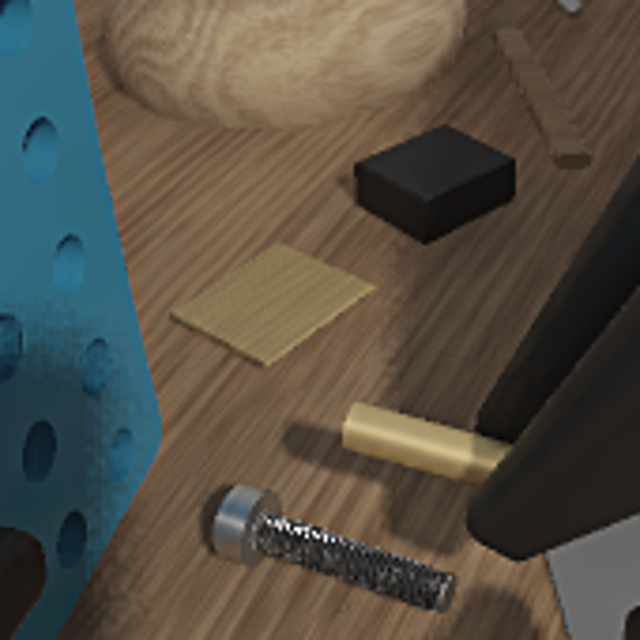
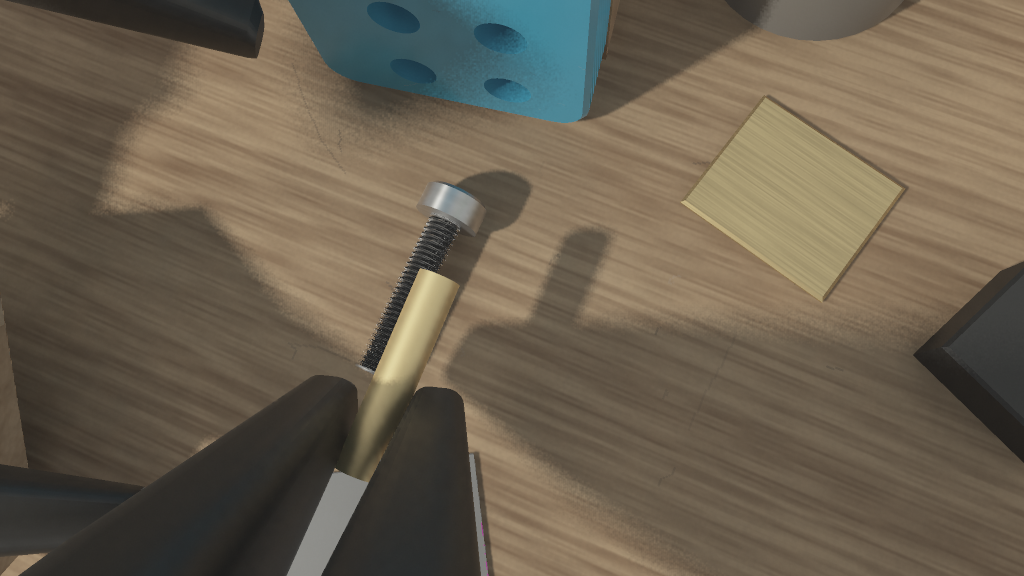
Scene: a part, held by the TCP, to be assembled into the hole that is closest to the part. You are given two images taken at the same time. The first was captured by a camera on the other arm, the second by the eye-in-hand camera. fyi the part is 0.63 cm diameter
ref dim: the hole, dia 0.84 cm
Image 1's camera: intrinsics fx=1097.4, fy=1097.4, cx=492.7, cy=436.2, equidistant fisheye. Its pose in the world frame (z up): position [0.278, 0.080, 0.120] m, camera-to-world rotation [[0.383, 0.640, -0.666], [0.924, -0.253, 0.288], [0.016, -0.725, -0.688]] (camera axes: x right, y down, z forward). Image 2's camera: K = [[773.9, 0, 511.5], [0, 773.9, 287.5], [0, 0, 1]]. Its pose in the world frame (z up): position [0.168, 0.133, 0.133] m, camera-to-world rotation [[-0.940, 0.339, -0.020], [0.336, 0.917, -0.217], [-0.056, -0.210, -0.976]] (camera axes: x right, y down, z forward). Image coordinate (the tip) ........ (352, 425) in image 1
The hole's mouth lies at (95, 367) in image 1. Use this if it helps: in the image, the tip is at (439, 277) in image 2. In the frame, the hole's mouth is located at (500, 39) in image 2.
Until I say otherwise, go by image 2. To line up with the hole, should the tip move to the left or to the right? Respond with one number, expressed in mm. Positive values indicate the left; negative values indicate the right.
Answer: 0.5
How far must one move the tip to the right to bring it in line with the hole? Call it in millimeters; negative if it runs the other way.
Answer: -0.5
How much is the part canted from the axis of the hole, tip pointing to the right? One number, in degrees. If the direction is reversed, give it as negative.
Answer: 8
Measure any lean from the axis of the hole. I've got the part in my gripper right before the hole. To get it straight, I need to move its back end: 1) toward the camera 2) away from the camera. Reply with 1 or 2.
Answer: 1
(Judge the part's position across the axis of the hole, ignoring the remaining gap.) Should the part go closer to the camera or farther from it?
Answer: Closer
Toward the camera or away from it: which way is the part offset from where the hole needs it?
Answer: Away
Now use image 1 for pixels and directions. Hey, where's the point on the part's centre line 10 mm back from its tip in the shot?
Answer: (423, 445)
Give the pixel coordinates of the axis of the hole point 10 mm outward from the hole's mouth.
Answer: (159, 376)
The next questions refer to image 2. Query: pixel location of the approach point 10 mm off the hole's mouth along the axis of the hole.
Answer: (484, 99)
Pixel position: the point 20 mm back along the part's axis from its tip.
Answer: (384, 405)
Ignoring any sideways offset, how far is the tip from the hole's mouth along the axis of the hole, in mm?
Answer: 37.1 mm
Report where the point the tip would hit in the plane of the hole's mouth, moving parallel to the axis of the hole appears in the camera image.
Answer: (501, 50)
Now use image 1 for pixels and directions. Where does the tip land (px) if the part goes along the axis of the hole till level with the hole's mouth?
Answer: (100, 388)
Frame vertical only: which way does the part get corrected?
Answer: Toward the top
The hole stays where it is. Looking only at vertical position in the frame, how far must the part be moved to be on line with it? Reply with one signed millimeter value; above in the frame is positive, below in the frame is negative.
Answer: +2.7 mm
